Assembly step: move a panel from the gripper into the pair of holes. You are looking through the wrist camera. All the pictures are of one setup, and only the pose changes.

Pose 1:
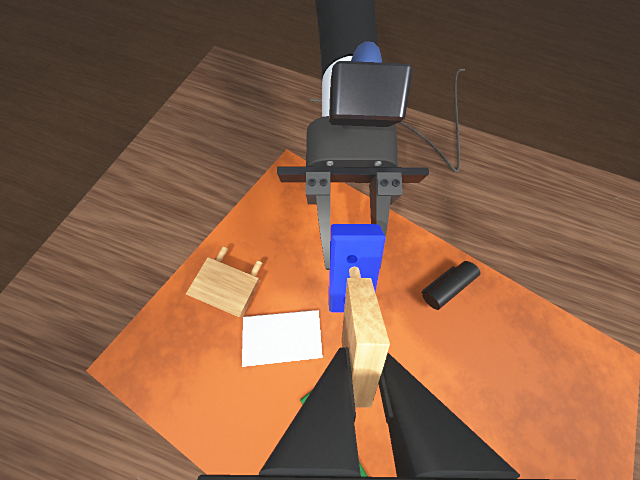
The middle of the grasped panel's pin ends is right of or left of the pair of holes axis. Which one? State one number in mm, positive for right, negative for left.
0
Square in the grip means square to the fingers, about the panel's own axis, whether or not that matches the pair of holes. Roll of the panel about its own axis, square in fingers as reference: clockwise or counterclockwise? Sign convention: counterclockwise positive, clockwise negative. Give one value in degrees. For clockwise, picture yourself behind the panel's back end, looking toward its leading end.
0.0
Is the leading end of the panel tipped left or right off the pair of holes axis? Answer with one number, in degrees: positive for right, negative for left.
0.0
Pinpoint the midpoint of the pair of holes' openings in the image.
(349, 281)

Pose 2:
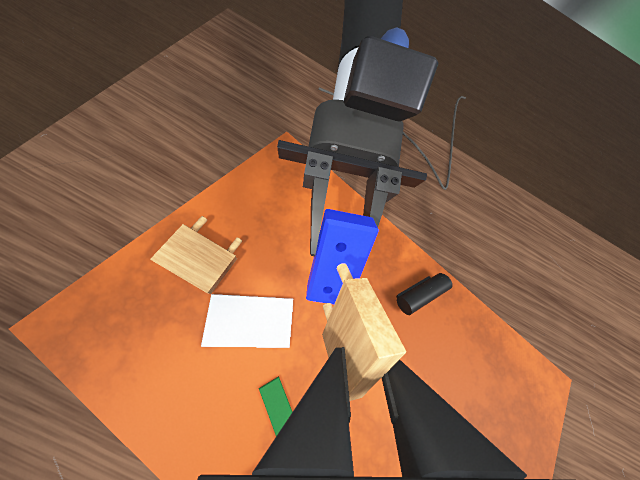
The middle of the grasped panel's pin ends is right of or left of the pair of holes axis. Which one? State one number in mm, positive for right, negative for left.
-1
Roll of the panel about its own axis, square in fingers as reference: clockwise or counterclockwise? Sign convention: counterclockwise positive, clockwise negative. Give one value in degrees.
-11.9
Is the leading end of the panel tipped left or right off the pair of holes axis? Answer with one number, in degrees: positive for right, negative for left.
-14.1
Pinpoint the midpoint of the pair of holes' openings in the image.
(333, 270)

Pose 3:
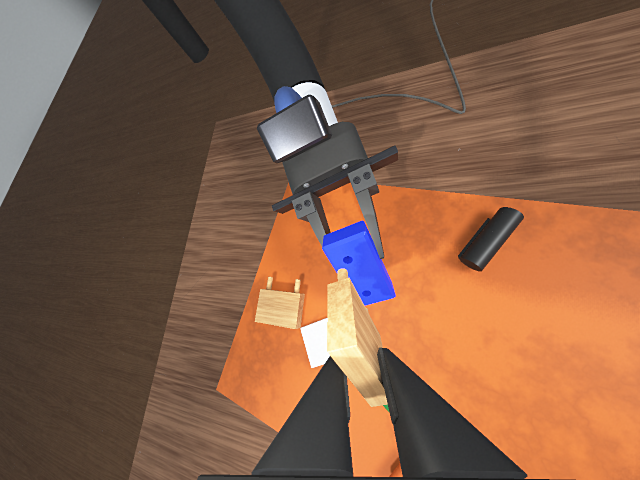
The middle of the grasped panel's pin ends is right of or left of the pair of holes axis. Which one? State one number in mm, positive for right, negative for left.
-4
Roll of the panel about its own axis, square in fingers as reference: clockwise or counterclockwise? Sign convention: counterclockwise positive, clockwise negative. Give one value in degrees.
25.8
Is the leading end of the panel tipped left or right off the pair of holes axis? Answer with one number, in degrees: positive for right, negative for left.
-2.3
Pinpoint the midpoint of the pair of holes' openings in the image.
(357, 277)
